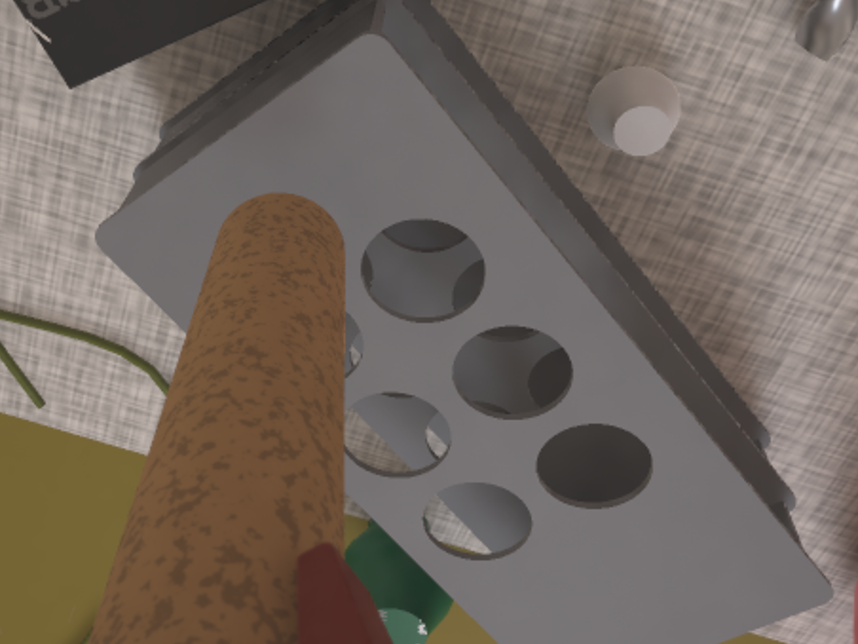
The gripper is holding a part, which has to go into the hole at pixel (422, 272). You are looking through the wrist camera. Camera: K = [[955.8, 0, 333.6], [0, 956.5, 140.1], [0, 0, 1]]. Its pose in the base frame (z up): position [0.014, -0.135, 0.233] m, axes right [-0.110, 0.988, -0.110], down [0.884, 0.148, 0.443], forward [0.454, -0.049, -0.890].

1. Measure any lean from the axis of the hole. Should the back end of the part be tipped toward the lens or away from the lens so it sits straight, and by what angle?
Away from the lens, 9.3°
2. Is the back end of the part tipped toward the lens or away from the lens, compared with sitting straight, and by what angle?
Toward the lens, 9.3°
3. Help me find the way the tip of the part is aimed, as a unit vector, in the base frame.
[0.16, -0.08, -0.98]
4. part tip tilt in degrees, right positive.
-4.5
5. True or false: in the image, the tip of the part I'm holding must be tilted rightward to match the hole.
True
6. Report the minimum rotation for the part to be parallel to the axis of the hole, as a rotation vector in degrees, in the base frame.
[5, 9, 0]
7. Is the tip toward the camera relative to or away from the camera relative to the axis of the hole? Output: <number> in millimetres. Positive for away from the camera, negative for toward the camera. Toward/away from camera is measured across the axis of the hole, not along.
-16.1
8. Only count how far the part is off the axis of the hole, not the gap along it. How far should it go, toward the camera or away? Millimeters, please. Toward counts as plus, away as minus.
-16.1 mm
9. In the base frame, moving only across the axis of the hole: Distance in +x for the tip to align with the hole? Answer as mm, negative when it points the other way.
+16.5
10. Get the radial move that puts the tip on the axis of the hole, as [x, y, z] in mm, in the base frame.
[16.5, 29.3, 0.0]
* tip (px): (280, 253)
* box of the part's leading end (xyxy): [215, 192, 345, 311]
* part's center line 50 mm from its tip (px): (257, 400)
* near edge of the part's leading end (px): (287, 193)
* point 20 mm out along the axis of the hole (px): (419, 328)
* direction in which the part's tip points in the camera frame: [0.01, -0.31, 0.95]
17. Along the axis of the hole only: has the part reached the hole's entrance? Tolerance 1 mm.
no
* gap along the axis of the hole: 25.4 mm
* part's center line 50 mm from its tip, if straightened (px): (225, 442)
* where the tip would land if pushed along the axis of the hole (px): (299, 188)
